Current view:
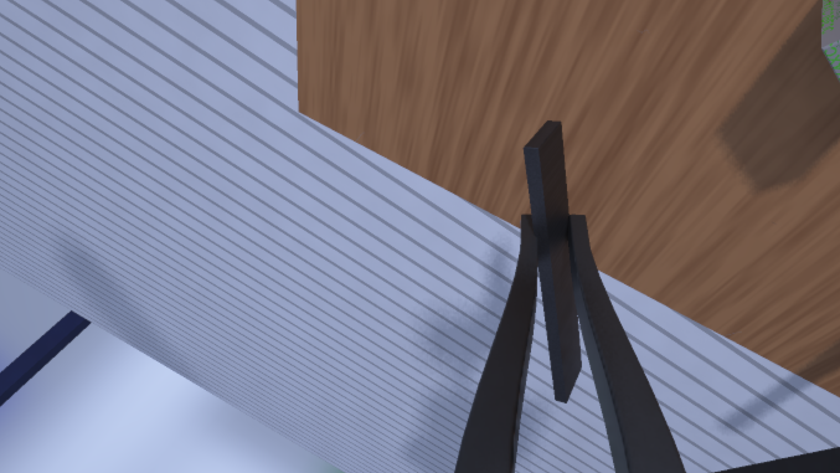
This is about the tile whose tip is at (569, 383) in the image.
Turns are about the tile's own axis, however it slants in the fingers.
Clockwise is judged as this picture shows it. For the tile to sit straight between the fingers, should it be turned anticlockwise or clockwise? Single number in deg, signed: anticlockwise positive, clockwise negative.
23
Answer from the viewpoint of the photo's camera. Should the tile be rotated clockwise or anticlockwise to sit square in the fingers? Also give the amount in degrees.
Anticlockwise, 23°
